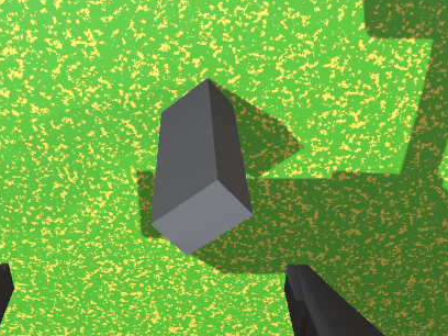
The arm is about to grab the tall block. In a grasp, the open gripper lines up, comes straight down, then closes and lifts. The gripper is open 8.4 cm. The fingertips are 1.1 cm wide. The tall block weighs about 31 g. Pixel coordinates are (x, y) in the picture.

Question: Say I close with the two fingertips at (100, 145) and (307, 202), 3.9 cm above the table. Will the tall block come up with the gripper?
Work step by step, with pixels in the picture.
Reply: Way in: clear.
The fingers overlap it by 3.3 cm from their tips.
Width at the pads: 2.4 cm
Once gripped, the pads press on it head-on.
Weight: about 31 g
Center of mass: (198, 154), 0.7 cm horizontally from the middle of where it's gripped
The pads can hold that.
Answer: Yes.
